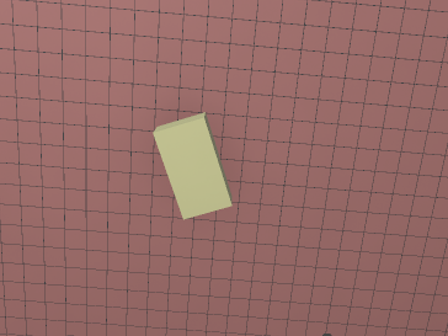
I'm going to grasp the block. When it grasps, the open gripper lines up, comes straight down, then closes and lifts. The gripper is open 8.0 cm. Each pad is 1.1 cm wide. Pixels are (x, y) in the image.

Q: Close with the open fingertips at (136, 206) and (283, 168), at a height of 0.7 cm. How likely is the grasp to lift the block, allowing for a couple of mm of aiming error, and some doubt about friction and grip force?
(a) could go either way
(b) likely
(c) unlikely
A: b
